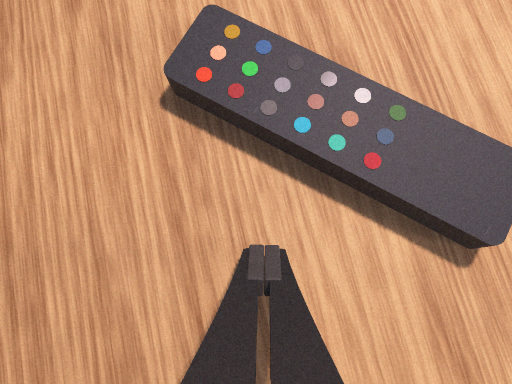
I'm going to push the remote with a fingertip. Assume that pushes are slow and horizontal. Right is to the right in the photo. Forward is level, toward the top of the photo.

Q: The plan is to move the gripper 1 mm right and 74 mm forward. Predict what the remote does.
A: It slides, and turns clockwise by about 20° (seen from above).

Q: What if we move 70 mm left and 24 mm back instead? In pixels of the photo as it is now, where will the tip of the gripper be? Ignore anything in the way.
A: (91, 313)

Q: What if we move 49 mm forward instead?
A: (263, 140)

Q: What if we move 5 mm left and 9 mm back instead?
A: (252, 274)
